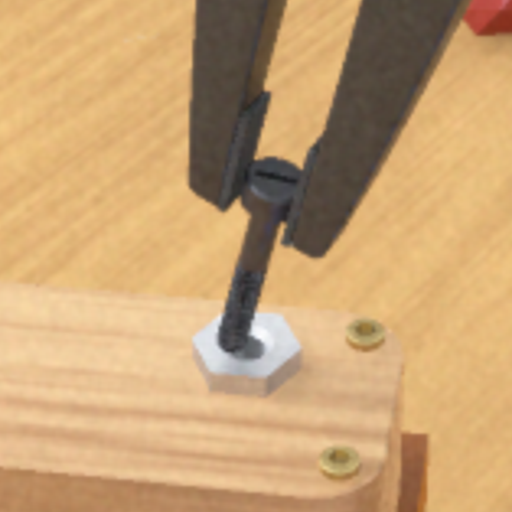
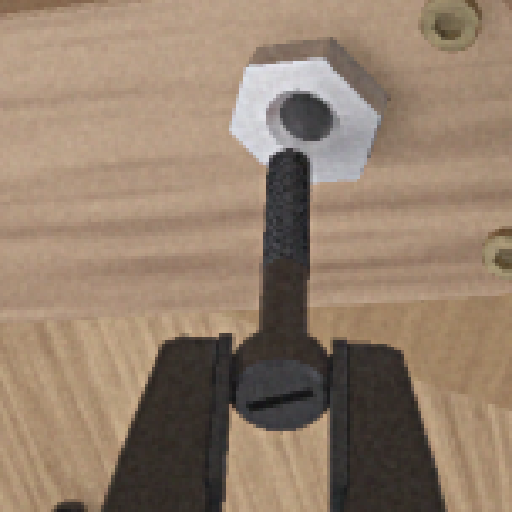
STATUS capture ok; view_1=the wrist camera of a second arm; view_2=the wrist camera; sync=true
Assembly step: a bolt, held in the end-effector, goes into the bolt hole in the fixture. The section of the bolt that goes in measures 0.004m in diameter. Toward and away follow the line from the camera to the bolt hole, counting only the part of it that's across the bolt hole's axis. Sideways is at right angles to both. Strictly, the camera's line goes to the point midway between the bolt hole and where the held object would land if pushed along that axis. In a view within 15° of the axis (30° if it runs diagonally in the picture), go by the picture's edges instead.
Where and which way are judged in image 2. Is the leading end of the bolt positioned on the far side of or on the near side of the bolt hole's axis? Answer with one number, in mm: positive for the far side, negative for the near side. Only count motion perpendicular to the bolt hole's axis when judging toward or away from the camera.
3
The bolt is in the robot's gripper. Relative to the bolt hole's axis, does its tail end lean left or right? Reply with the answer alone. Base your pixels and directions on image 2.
right
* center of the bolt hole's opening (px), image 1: [246, 342]
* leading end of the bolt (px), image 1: [230, 342]
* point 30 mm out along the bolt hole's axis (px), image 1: [239, 152]
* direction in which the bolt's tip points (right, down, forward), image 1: [-0.18, 0.59, 0.79]
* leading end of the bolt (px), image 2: [289, 165]
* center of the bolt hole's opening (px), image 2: [303, 123]
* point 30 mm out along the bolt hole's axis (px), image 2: [195, 338]
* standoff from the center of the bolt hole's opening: 2 mm
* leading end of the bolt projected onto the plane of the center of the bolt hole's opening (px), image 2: [296, 151]
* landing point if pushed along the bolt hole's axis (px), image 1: [231, 355]
